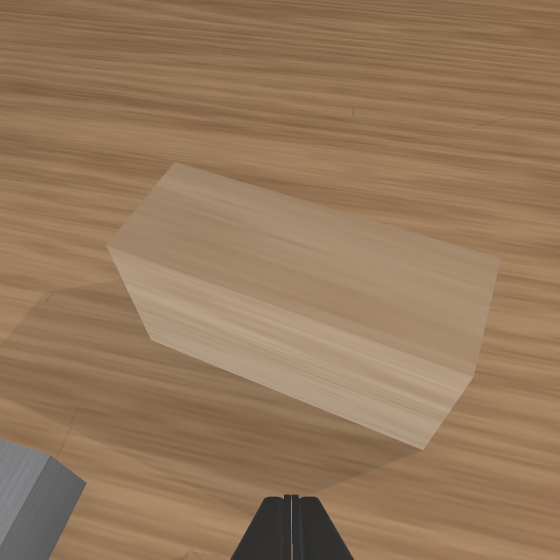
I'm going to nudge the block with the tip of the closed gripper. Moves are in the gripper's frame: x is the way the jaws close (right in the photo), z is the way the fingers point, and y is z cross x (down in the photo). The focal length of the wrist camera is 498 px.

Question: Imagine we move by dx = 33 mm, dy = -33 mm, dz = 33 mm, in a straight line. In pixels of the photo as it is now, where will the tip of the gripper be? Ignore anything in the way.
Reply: (402, 342)

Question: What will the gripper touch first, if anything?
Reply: The block

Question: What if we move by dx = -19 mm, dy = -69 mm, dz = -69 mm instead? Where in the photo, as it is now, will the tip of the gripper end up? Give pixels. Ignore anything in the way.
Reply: (54, 275)

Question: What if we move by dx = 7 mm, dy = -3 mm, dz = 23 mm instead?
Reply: (313, 454)

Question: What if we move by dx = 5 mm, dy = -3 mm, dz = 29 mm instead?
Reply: (306, 443)
